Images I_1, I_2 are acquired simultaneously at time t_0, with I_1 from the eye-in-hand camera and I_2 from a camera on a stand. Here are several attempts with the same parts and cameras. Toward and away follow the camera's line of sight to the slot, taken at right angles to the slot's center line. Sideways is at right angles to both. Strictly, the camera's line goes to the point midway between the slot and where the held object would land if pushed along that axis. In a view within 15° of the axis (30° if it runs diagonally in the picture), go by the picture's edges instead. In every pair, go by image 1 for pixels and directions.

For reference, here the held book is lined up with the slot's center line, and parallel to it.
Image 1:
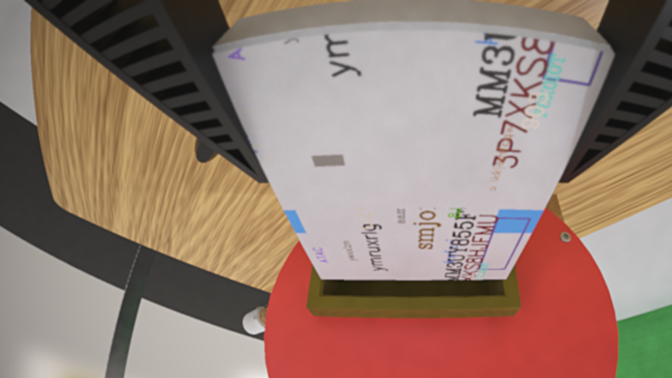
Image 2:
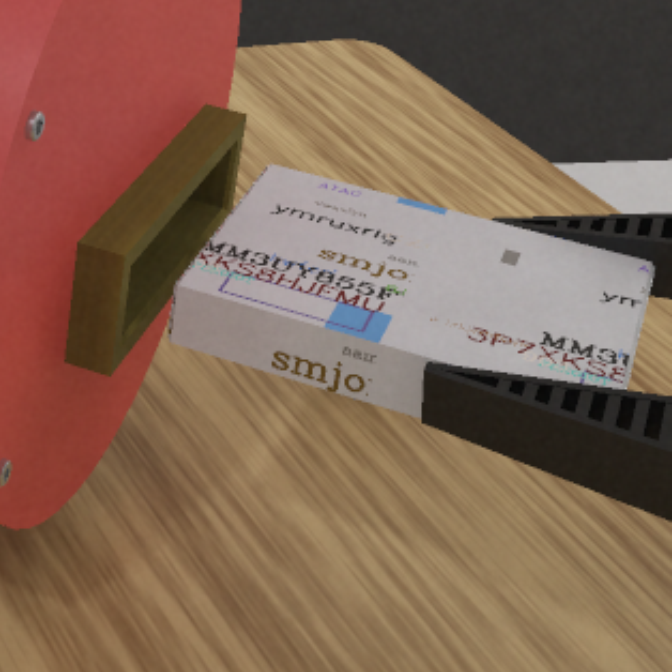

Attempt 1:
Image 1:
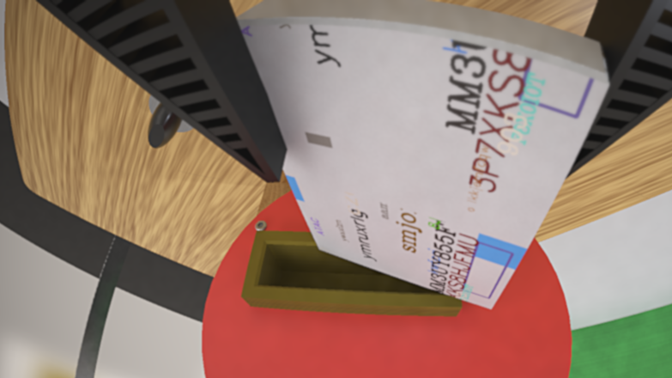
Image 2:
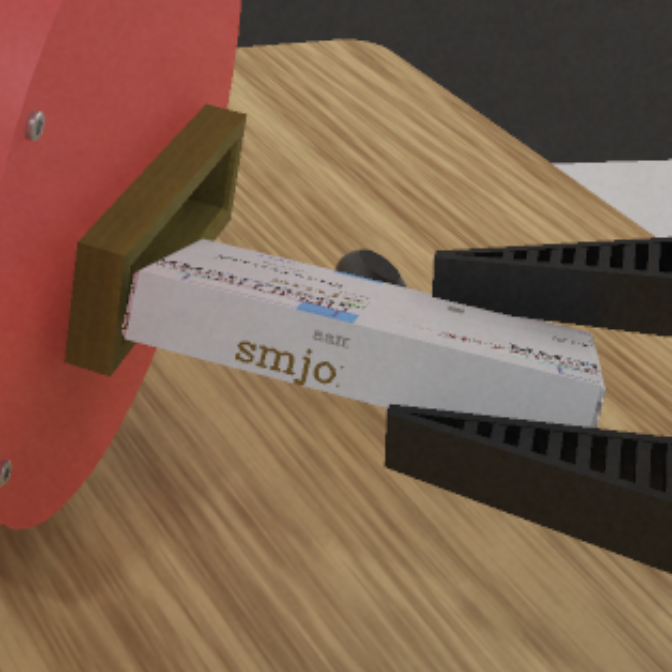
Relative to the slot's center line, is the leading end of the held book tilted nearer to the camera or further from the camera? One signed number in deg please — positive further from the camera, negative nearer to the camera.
0

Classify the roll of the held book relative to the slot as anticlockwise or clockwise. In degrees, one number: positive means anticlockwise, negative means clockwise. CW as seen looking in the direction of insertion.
-21

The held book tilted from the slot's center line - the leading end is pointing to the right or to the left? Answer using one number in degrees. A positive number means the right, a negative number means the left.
4

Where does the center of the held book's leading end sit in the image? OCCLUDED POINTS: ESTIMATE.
(408, 263)

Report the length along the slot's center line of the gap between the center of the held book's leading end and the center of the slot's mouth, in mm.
3 mm

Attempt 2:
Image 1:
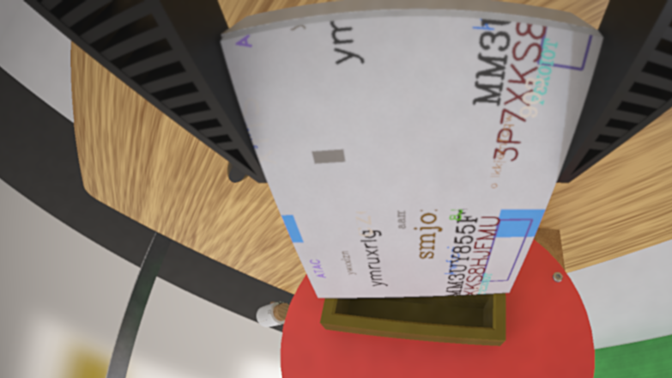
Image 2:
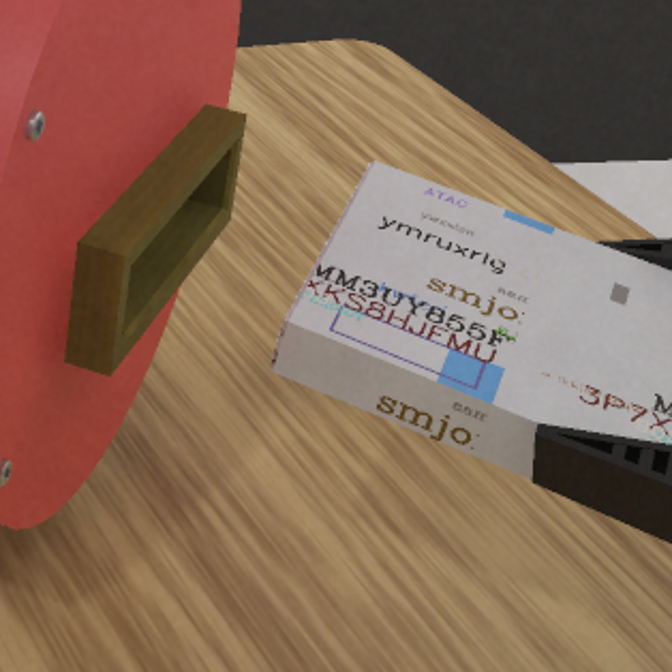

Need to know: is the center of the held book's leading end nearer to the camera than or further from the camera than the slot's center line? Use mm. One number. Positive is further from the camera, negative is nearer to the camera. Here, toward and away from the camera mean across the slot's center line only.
-4

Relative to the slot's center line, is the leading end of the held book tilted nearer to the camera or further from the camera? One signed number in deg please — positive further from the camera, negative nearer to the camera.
-7

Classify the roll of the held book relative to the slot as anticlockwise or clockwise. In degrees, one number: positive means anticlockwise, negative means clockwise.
7

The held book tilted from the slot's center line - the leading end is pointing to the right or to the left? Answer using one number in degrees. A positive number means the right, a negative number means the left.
0

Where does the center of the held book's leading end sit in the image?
(413, 280)

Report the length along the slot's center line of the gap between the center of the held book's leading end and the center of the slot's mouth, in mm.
35 mm

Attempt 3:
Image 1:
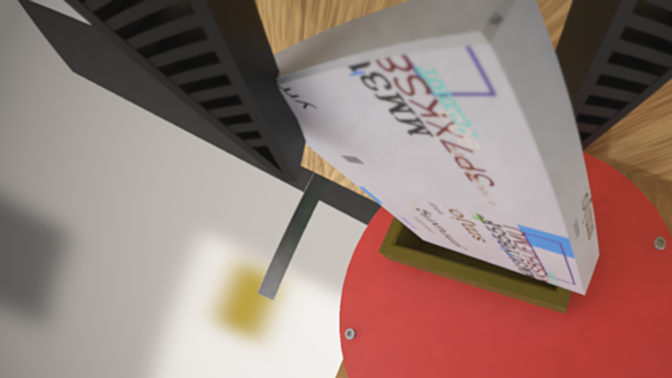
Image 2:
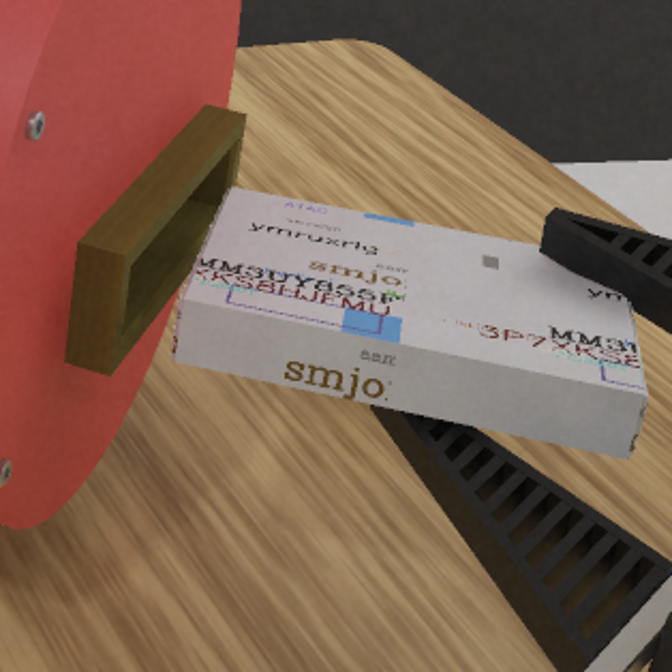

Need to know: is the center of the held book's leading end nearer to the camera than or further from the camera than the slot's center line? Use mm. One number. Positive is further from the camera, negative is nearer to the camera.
-12

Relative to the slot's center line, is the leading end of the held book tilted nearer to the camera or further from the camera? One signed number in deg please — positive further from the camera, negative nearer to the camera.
-6

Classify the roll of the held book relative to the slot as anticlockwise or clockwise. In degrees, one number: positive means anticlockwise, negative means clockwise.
-6

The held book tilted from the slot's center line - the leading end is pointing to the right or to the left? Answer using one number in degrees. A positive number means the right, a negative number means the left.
6

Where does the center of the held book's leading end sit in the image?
(503, 247)

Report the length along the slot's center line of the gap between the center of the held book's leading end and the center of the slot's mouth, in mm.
9 mm

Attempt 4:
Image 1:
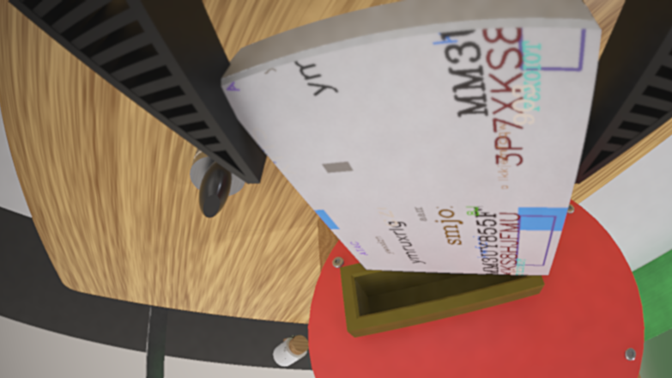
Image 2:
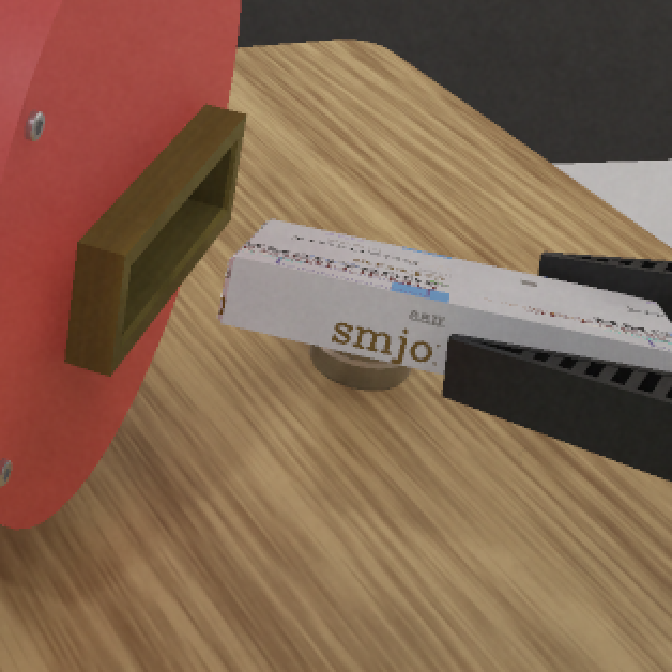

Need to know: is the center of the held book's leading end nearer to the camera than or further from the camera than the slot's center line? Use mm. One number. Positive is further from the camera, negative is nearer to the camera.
1

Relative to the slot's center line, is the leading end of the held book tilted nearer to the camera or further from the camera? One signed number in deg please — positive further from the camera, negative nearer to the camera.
1

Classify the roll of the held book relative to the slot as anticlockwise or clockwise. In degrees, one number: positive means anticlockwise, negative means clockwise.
-20

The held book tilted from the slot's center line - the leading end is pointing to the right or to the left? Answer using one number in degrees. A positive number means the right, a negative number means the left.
7

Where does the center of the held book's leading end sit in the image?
(455, 255)

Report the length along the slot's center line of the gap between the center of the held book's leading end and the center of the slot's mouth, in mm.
18 mm
